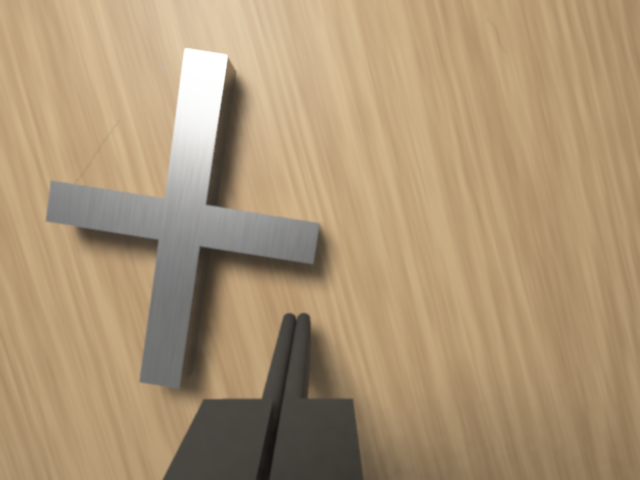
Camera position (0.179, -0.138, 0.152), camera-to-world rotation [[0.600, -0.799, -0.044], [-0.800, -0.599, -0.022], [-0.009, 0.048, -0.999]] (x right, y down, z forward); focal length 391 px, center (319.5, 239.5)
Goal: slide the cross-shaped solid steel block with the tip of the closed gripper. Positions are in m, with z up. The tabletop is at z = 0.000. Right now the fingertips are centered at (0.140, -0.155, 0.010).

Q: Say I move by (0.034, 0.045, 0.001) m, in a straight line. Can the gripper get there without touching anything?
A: No

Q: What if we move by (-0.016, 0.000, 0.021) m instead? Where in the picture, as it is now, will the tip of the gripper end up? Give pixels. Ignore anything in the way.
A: (261, 392)

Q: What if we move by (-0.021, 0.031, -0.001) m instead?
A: (197, 327)
